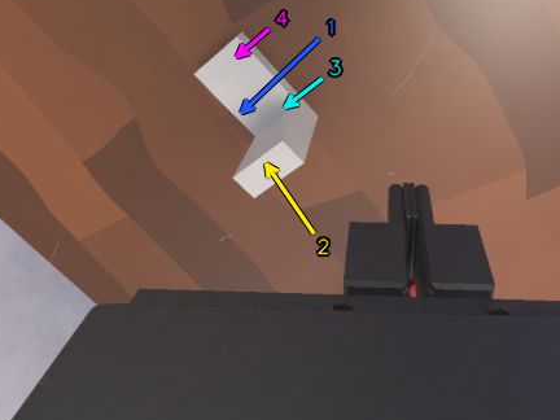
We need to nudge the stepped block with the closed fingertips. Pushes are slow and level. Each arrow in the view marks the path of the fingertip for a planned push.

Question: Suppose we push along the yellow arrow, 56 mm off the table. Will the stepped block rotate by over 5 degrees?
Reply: No.
